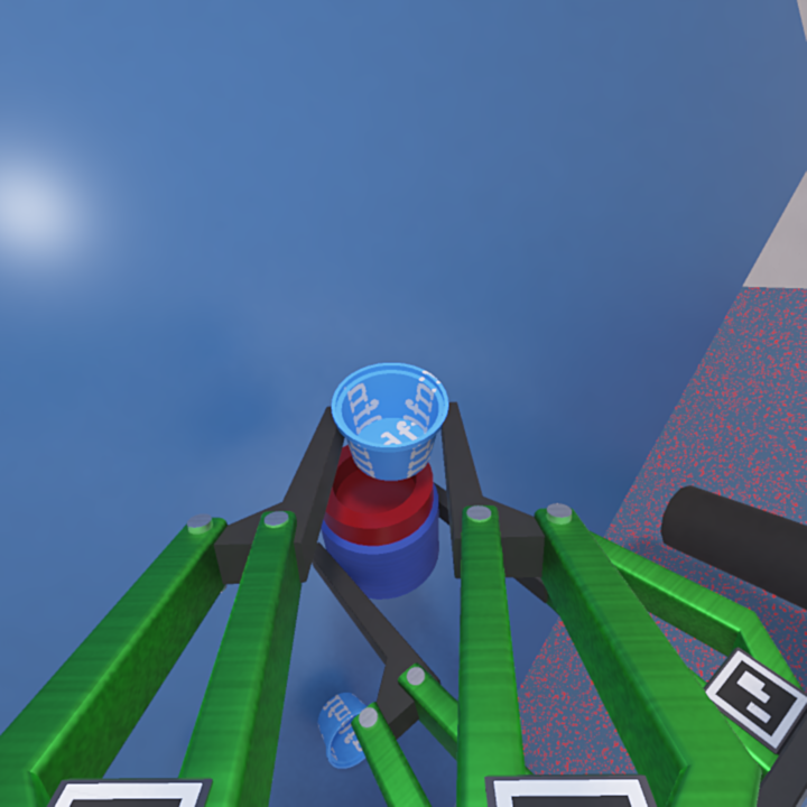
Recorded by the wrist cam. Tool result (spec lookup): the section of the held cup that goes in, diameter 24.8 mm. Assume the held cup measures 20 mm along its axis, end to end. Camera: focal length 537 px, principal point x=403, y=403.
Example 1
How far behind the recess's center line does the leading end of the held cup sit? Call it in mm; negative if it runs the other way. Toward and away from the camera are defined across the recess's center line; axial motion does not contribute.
2
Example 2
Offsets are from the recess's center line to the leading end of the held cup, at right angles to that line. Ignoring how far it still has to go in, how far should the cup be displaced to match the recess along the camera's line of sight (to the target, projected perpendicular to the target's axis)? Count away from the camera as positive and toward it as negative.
-2 mm
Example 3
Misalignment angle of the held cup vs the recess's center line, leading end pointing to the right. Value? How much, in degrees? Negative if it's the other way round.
-2
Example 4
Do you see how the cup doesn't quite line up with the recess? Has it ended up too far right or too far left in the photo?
It's ended up too far right.
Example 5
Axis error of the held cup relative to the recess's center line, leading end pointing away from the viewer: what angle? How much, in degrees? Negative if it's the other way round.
5
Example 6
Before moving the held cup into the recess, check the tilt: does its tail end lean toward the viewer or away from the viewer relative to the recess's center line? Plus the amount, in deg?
Toward, 5°
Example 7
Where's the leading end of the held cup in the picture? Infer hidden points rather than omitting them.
x=391, y=447
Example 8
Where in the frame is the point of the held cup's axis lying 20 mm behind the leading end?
x=390, y=402
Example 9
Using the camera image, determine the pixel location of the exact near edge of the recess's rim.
x=377, y=513
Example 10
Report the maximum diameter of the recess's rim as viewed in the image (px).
84 px
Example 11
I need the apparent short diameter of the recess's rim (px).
64 px
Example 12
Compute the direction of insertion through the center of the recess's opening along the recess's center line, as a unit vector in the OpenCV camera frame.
[0.05, 0.75, 0.66]
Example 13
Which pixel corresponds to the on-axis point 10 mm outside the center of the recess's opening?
x=371, y=458
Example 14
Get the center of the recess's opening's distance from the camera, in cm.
17.3 cm
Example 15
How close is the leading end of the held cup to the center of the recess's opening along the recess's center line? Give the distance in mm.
11 mm
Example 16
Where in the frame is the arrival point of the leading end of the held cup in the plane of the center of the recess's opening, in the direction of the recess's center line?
x=394, y=472
